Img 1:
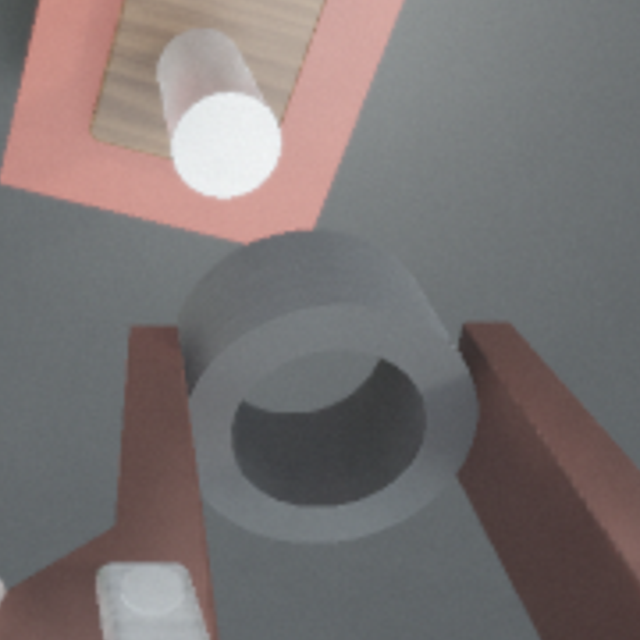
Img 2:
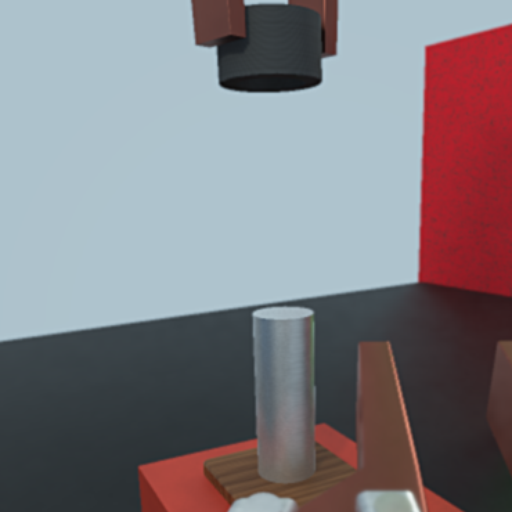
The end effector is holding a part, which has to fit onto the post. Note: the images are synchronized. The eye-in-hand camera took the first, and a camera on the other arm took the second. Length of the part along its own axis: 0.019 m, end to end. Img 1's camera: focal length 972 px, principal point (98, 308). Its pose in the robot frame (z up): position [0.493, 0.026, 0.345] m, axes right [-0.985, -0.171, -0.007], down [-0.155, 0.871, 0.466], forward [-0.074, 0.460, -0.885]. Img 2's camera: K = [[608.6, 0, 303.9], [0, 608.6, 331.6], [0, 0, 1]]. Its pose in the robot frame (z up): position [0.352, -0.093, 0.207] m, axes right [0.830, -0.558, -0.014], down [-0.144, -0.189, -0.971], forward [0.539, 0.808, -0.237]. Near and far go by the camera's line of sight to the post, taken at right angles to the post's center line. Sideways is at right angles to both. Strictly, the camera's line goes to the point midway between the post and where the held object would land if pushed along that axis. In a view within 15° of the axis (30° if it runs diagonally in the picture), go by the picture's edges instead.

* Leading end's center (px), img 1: (298, 344)
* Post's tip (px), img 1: (226, 146)
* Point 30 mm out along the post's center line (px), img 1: (246, 203)
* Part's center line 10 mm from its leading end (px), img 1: (313, 388)
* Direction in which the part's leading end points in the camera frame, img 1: [0.01, -0.49, 0.87]
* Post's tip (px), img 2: (283, 312)
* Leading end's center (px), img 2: (270, 84)
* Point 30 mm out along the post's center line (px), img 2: (281, 224)
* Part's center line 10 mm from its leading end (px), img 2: (269, 50)
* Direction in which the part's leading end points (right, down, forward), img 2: [0.03, 0.98, 0.22]
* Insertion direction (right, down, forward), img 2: [0.01, 0.97, 0.24]
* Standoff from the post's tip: 73.3 mm
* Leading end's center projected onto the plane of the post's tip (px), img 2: (276, 312)
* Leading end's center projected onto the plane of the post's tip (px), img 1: (232, 156)
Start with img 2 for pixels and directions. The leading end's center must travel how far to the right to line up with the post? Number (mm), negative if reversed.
+2.3
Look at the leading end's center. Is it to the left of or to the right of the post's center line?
Left
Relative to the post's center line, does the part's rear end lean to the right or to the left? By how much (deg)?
1.1° left
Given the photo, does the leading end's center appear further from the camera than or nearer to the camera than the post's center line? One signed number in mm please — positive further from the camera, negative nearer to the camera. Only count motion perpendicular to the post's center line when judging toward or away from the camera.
+0.6
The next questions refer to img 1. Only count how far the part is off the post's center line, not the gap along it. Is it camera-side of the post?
No.
